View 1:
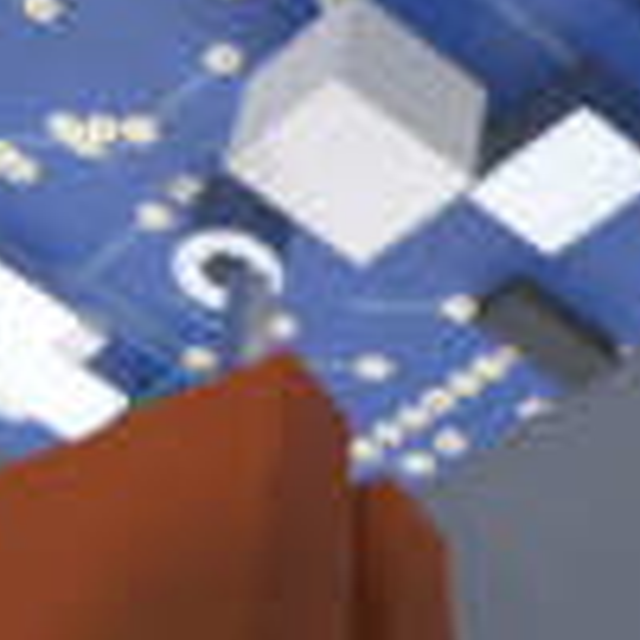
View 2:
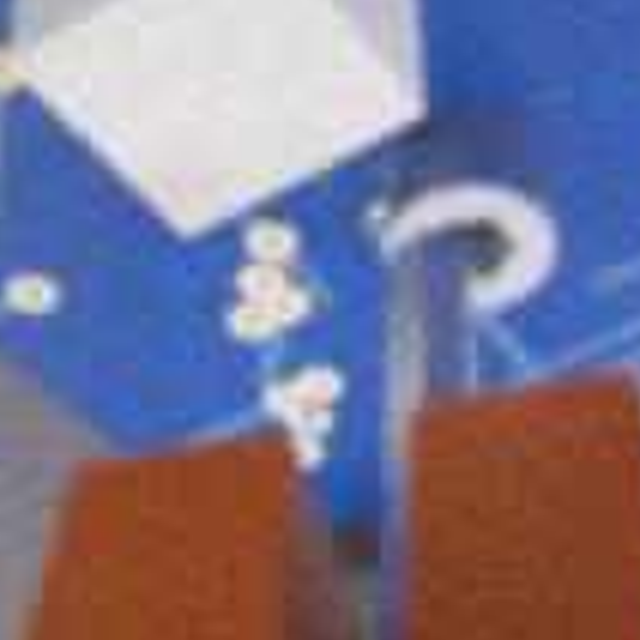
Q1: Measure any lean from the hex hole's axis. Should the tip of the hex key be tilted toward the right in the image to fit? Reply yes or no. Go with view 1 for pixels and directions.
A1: yes

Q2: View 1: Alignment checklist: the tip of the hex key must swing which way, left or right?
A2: right

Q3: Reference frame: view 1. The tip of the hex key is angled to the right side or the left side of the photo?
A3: It is angled to the left side.

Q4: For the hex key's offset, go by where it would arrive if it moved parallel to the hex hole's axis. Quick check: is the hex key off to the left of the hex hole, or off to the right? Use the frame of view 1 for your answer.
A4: It's off to the right.

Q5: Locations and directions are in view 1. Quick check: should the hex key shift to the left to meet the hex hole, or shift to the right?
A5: It should shift to the left.

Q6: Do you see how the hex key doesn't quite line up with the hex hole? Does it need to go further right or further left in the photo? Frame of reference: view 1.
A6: It needs to go further left.

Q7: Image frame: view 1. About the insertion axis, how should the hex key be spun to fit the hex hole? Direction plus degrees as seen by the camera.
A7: CCW 24°

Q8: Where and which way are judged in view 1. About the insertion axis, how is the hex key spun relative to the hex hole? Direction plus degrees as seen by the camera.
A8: CW 24°

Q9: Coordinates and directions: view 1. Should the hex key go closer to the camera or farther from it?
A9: Farther

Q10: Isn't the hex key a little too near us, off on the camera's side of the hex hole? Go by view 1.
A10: Yes

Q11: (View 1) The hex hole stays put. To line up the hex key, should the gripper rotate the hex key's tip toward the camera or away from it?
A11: Rotate the tip 7° toward the camera.

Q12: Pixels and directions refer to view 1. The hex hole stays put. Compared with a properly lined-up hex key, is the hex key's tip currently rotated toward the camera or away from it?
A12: The tip is rotated 7° away from the camera.

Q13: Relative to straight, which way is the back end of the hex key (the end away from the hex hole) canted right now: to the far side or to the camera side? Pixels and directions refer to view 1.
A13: Camera side
